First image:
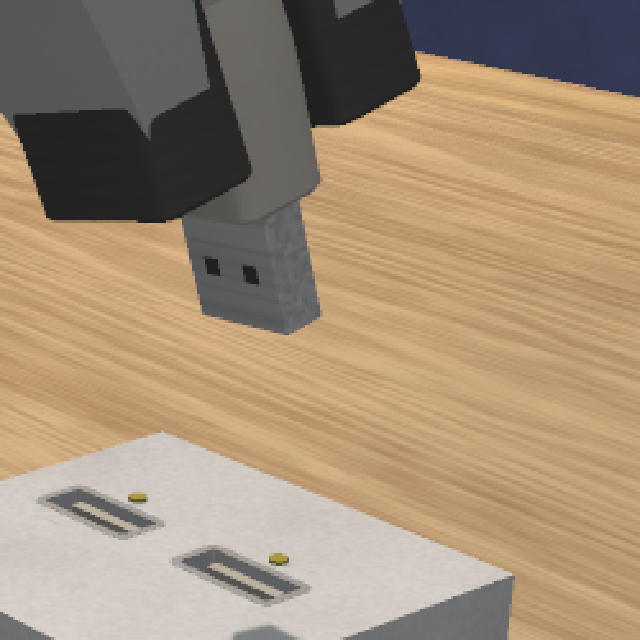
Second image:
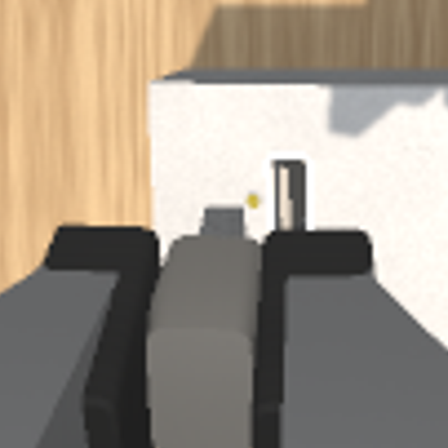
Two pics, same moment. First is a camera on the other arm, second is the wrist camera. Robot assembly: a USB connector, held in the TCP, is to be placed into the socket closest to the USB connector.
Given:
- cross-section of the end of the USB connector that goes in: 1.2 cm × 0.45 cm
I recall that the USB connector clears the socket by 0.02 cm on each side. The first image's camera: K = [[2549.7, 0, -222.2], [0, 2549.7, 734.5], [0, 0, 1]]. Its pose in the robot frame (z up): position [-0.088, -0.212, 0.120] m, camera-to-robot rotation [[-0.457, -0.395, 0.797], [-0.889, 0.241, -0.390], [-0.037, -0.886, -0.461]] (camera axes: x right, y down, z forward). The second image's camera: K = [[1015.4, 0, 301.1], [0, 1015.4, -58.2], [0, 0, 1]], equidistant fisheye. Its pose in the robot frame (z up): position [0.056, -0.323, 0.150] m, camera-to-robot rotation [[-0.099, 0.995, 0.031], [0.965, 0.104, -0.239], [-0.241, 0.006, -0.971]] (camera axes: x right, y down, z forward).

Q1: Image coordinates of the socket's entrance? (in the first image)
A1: (239, 574)
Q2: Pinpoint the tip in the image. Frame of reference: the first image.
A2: (261, 316)
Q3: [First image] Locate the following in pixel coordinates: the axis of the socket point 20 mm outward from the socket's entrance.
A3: (249, 380)
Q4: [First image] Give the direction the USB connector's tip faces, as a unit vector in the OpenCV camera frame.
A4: [0.29, 0.82, 0.49]
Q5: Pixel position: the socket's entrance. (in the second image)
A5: (289, 202)
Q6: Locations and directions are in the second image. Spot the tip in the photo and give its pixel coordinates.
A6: (226, 254)
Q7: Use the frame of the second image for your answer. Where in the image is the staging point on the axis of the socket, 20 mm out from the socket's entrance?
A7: (247, 243)
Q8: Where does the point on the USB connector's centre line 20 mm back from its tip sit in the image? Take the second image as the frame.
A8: (211, 334)
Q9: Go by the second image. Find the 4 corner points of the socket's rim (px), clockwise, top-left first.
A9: (271, 158), (305, 159), (307, 245), (273, 243)
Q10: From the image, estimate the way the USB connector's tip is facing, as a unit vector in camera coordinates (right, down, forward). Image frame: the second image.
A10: [0.00, -0.10, 1.00]
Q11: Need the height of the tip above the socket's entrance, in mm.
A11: 26.3
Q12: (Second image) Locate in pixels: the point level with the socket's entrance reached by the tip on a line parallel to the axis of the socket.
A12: (285, 198)
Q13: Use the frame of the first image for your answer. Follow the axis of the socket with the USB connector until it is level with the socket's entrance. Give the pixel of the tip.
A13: (247, 574)
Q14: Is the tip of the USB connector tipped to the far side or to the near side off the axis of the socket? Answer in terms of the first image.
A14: far side
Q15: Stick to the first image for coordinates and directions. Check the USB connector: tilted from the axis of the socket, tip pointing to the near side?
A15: no
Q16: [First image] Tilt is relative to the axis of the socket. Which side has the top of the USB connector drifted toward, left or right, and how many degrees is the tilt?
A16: Left, 14°
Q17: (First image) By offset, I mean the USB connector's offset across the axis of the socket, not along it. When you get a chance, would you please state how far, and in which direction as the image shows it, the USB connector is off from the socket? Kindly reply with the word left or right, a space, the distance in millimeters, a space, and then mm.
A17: right 0.8 mm
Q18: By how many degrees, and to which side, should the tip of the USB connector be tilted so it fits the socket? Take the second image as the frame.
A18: 14° to the right
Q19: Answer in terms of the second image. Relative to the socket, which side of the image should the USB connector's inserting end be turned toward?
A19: Right
